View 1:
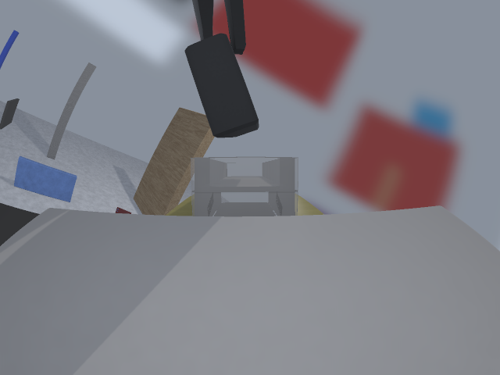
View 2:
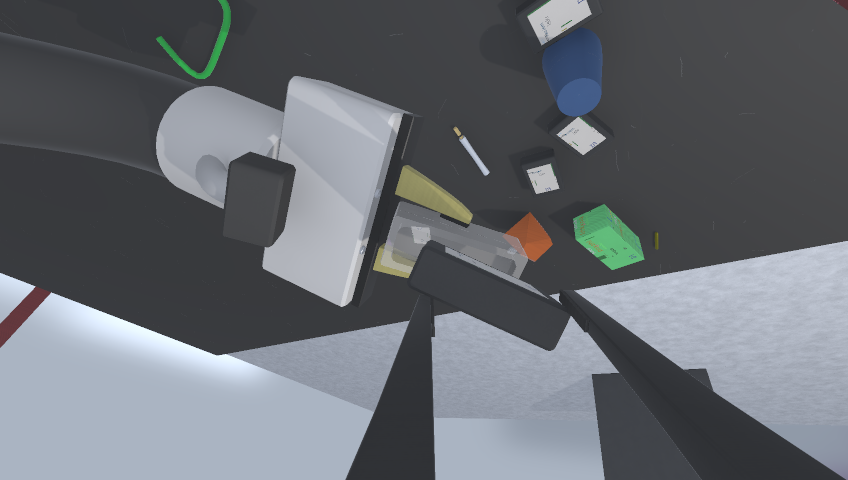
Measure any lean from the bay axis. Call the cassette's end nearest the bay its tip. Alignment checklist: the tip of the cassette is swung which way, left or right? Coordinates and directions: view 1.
right
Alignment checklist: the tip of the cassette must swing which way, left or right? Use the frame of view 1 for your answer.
left
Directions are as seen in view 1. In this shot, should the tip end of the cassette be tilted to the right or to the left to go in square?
It should be tilted to the left.
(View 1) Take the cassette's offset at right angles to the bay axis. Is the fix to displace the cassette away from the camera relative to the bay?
No
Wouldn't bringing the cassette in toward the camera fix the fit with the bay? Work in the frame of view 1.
Yes
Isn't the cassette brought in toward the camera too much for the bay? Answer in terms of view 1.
No
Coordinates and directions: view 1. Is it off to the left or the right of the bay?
left
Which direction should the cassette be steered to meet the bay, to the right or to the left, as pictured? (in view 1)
It should be steered to the right.
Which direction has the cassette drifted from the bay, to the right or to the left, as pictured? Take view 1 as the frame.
It has drifted to the left.
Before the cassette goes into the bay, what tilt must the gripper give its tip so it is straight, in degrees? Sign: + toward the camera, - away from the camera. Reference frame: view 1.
+7°
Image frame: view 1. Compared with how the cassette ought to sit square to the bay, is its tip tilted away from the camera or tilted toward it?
Away from the camera
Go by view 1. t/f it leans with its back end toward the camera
true
